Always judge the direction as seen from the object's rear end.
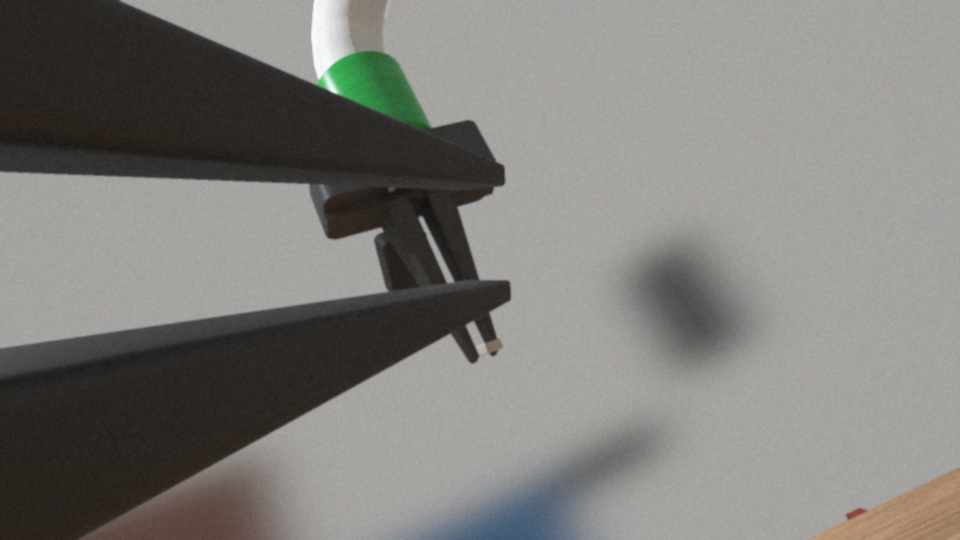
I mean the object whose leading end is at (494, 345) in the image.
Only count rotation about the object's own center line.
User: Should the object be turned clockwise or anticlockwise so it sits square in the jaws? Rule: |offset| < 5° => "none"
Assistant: none
